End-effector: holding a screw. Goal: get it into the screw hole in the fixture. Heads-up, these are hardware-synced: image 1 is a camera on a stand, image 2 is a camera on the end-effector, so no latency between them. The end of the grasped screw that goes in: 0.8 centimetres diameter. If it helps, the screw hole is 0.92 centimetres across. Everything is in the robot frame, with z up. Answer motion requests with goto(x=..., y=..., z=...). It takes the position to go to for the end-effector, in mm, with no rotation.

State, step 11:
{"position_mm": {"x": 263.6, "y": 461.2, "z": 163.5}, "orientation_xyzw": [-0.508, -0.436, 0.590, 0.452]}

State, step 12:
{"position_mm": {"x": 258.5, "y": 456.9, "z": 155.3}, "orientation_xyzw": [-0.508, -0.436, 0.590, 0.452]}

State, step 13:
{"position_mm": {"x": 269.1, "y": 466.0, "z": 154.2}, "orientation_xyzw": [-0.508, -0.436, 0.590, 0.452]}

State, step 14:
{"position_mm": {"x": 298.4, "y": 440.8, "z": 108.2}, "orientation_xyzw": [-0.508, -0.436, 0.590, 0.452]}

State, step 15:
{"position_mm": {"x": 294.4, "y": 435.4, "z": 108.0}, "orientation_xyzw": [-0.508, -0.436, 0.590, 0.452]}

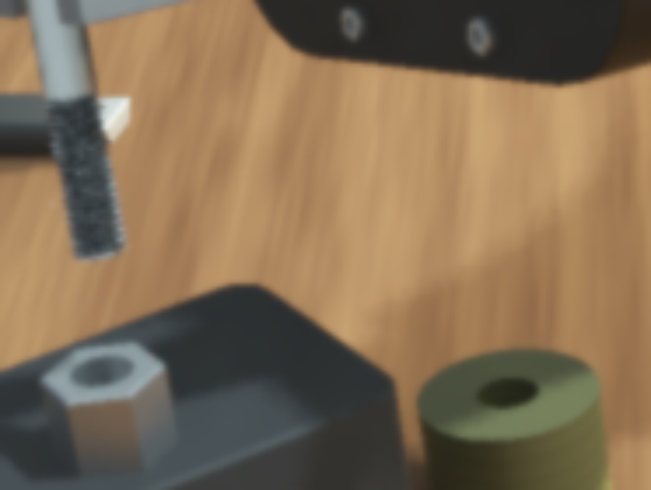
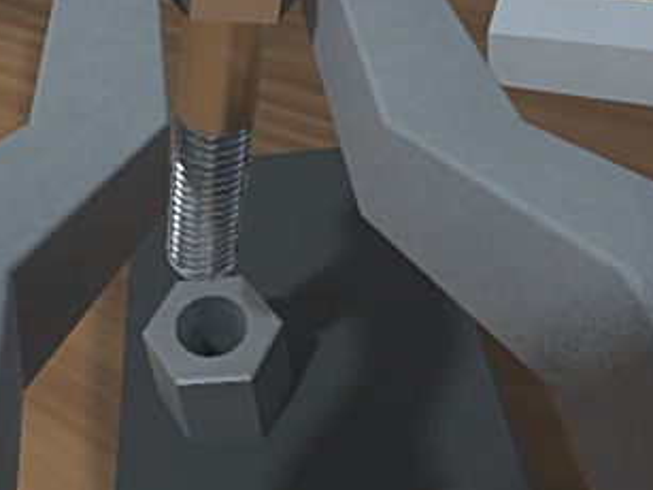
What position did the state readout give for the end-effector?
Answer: {"x": 294.4, "y": 435.4, "z": 108.0}

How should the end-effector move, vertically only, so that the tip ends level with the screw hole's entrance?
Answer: goto(x=294.4, y=435.4, z=91.2)

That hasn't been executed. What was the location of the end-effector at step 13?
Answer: {"x": 269.1, "y": 466.0, "z": 154.2}
